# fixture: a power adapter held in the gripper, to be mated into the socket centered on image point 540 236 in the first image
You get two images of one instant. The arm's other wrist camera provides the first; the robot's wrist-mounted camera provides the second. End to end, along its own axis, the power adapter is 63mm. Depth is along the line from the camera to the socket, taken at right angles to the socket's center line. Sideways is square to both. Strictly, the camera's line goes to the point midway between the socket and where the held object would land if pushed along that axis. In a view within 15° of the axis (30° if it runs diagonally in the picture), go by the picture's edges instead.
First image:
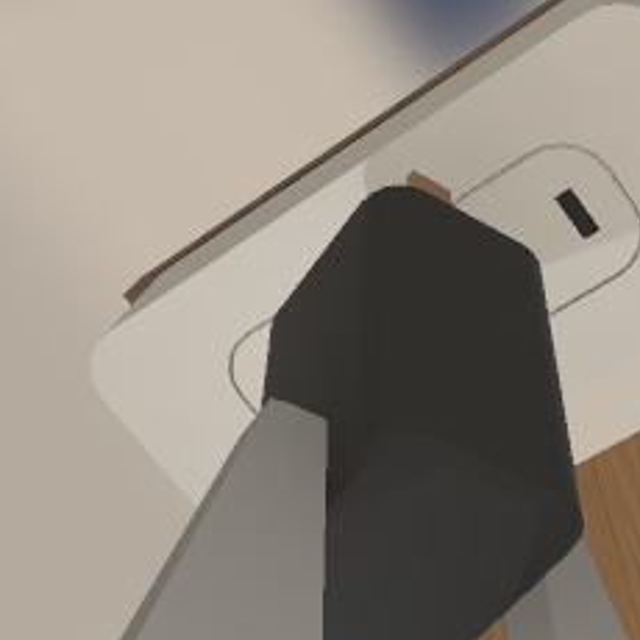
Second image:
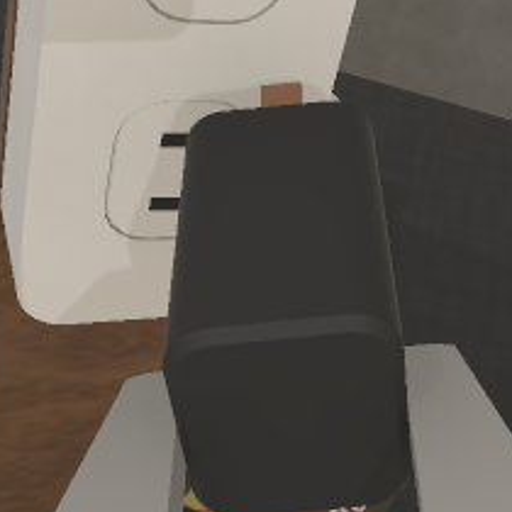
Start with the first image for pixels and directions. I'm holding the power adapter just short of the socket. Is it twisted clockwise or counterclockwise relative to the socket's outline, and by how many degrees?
Counterclockwise, 18 degrees.
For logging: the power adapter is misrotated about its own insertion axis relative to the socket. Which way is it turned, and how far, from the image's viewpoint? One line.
counterclockwise 18 degrees
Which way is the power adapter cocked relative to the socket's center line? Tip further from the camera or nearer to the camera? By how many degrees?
8° nearer
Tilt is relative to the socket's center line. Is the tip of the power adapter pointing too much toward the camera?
Yes
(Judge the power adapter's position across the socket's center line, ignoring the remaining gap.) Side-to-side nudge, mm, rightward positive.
19.2 mm
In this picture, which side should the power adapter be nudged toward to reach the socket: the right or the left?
It should be nudged toward the right.
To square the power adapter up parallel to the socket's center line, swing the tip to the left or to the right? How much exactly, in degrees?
15° right
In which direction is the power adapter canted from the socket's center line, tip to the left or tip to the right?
Left
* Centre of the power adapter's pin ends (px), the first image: [403, 214]
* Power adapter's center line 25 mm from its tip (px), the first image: [405, 328]
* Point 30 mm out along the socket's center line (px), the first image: [517, 330]
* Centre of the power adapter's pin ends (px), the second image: [285, 120]
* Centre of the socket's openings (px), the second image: [178, 172]
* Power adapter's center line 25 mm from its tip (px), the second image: [288, 218]
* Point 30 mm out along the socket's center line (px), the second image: [227, 297]
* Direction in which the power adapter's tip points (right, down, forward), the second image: [-0.07, -0.57, 0.82]
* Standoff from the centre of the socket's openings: 4.3 mm
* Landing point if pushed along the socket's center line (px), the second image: [277, 105]
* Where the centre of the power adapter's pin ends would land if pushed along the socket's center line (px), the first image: [409, 203]
